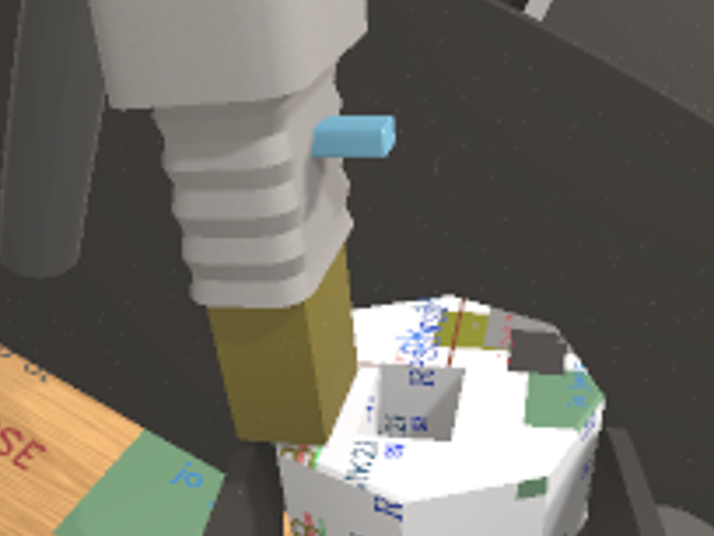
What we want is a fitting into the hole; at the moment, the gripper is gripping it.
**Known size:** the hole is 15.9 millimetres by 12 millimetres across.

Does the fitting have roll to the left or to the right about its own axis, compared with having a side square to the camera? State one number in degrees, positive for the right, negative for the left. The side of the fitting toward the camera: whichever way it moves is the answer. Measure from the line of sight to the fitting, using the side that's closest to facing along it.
-23

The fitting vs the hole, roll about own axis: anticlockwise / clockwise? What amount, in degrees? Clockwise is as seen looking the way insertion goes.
3 degrees clockwise

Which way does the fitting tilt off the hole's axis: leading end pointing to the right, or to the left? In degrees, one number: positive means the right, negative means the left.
1

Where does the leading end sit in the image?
(300, 406)

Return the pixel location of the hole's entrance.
(413, 399)

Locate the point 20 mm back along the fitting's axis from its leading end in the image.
(277, 268)

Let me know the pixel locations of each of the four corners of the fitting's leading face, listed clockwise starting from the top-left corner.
(278, 370), (356, 375), (326, 447), (241, 439)

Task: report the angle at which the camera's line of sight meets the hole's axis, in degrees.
53

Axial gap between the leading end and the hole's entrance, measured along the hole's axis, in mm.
2.1 mm

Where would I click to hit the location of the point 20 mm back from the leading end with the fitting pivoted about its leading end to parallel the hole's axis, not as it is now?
(282, 267)

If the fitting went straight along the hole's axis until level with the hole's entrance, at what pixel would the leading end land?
(302, 419)
